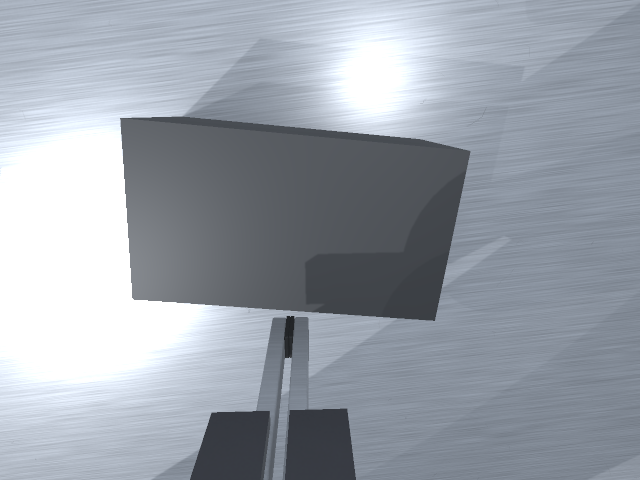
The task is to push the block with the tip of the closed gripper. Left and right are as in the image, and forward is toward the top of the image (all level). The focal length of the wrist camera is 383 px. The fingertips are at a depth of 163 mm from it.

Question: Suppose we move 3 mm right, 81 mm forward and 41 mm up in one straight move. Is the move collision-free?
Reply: No

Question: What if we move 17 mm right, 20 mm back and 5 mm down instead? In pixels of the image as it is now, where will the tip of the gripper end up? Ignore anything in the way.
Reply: [330, 358]

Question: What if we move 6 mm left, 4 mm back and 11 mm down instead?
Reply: [280, 321]

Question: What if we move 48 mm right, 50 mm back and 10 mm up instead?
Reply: [400, 435]
